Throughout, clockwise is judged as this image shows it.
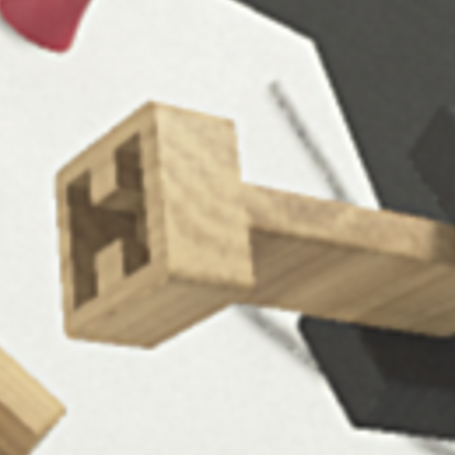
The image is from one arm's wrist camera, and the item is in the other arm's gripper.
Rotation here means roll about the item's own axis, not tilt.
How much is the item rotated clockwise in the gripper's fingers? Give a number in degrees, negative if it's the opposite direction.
29
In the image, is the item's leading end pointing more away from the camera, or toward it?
toward
